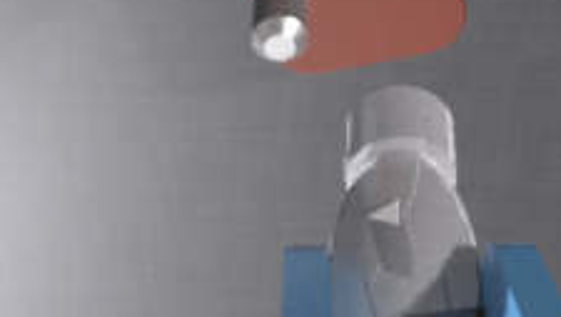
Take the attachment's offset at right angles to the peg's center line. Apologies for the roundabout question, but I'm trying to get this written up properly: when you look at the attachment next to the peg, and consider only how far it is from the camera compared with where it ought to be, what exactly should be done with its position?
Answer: Move it closer to the camera
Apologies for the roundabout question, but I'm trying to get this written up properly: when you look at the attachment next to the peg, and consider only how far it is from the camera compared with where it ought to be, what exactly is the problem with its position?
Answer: It's too far from the camera
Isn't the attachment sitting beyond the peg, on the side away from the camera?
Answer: Yes
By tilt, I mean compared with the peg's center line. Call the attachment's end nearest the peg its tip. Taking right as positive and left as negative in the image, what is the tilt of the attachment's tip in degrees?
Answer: 3°
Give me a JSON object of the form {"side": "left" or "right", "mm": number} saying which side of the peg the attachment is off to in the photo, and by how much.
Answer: {"side": "right", "mm": 14}
